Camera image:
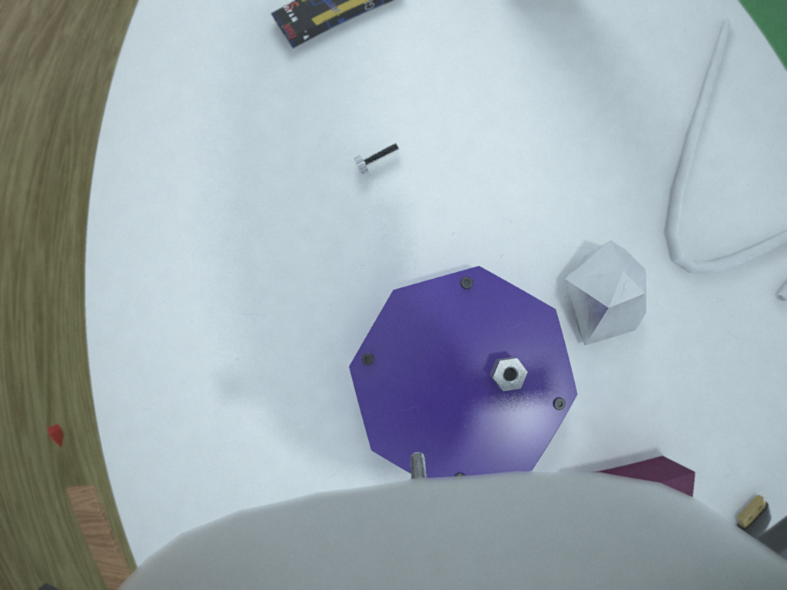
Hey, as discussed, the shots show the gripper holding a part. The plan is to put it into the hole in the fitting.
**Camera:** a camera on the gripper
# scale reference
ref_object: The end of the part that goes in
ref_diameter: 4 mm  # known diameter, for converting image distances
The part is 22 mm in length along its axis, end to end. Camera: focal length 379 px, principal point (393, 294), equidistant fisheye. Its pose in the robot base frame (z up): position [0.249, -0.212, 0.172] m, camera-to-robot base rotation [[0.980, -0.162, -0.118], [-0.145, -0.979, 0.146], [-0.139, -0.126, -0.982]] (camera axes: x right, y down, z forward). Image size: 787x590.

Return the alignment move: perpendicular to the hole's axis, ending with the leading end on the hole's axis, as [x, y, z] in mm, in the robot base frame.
[34.5, 15.2, 0.0]
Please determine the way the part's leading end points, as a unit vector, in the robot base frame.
[-0.07, 0.28, -0.96]
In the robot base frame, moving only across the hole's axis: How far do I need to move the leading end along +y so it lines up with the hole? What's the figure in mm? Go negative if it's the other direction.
15.2
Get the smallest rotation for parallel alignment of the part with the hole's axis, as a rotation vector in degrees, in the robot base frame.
[-16, -4, 0]
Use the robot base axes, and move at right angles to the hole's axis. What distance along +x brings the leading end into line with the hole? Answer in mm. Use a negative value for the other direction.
34.5
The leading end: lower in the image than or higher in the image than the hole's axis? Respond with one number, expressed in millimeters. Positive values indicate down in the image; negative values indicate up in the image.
20.1
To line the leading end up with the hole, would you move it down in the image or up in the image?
Up
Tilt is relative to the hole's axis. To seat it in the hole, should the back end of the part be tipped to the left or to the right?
left
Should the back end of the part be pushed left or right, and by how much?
Left, 6°
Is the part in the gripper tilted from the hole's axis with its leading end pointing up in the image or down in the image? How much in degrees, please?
15 degrees up
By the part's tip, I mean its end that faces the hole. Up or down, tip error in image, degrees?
Up 15°
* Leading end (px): (417, 457)
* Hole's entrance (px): (510, 374)
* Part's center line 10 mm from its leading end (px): (418, 477)
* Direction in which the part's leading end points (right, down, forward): [0.03, -0.14, 0.99]
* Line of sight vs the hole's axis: 11 degrees
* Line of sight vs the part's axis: 33 degrees
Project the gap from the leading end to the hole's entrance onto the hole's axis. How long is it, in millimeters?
Can't tell exactly when looking along the axis: about 34 to 50 mm. A side view would settle it.
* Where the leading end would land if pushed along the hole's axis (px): (425, 428)
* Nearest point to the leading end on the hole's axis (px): (533, 385)
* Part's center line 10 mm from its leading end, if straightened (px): (414, 468)
